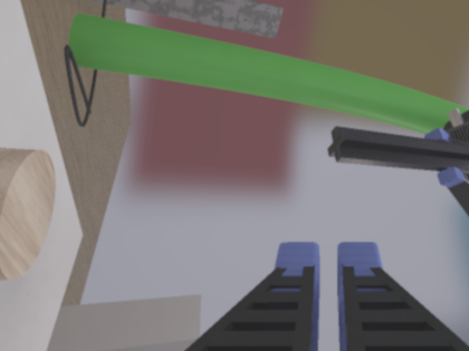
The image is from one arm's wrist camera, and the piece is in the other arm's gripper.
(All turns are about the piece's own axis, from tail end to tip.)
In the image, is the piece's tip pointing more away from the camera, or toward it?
Toward

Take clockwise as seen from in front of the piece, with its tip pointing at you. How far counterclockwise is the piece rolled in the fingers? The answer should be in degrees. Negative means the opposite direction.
-1
